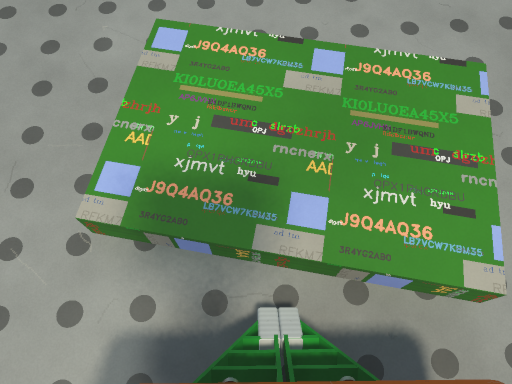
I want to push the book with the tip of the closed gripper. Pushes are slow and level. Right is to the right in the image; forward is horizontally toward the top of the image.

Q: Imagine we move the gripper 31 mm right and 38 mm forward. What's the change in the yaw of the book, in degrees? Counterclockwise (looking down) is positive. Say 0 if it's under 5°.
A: 12

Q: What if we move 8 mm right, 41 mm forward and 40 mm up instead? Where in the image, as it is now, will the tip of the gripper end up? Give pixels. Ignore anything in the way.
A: (303, 188)

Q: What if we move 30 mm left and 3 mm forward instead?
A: (208, 308)
